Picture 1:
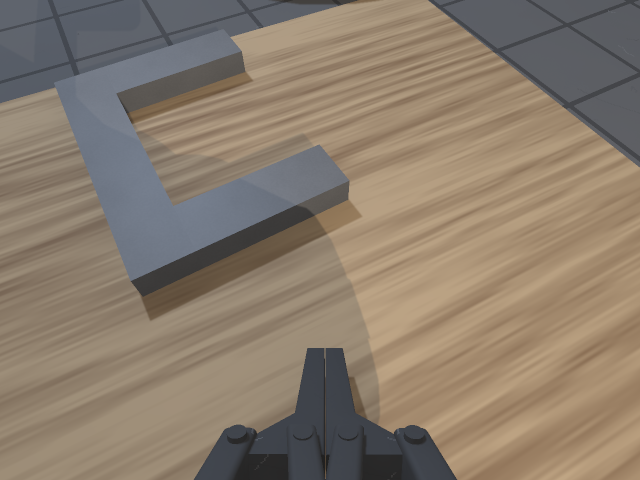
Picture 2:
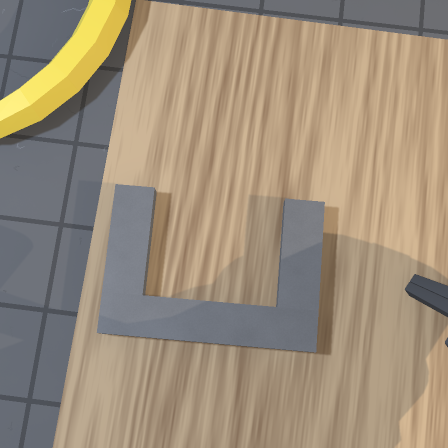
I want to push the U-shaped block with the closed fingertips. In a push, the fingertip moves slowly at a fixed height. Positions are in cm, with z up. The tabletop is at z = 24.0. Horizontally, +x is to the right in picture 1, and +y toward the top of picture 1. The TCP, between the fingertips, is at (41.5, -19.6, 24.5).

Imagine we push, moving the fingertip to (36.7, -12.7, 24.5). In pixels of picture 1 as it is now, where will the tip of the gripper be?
(207, 197)

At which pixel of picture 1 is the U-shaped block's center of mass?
(169, 145)

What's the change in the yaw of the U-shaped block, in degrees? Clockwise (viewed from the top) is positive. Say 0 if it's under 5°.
0

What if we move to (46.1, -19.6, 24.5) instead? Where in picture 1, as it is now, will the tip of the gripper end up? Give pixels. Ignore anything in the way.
(465, 360)
